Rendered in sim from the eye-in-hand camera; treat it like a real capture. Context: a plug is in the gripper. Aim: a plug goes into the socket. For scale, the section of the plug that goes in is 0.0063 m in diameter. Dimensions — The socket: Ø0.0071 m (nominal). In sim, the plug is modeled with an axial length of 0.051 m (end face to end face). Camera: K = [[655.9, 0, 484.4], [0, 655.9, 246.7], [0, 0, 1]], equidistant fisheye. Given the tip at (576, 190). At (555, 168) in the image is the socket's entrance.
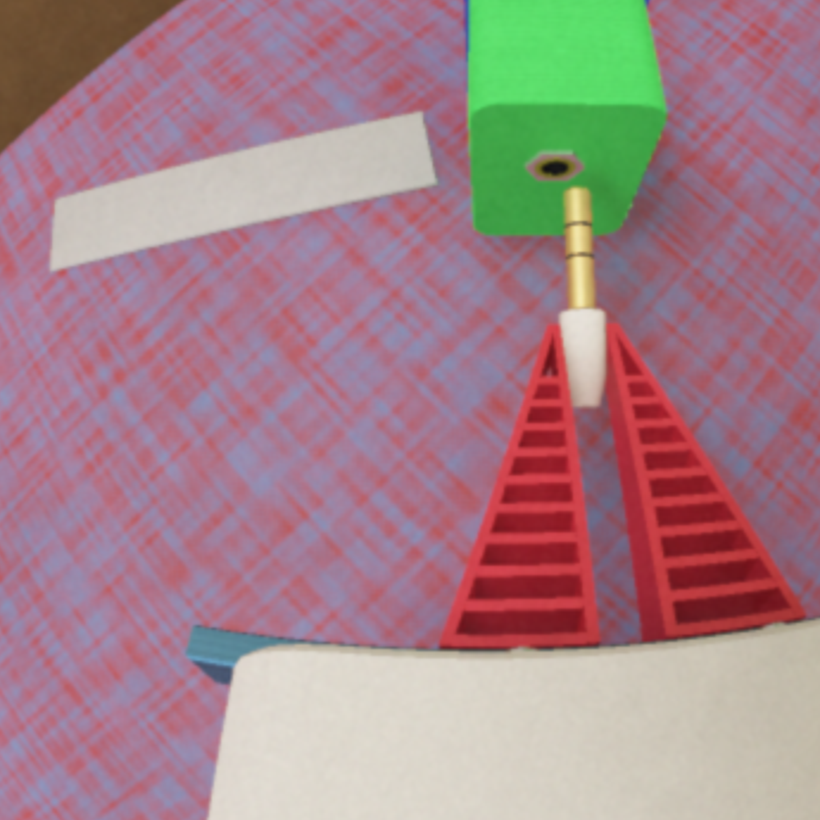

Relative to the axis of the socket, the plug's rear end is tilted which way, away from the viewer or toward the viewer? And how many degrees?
away, 5°

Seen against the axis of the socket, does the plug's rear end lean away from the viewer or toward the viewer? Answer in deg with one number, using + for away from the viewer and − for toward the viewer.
5

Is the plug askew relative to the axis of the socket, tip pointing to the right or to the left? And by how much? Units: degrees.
right, 1°

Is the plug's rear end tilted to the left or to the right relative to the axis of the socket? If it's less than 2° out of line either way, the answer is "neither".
neither

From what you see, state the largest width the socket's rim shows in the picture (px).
29 px

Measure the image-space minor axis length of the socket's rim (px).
15 px

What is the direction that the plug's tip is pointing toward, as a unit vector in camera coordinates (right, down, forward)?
[0.00, -0.95, 0.31]

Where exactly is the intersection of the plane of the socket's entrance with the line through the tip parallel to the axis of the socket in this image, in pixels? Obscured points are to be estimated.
(574, 166)

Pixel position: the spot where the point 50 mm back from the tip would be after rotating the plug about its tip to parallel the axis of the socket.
(590, 400)

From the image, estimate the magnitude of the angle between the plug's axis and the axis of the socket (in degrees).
5°
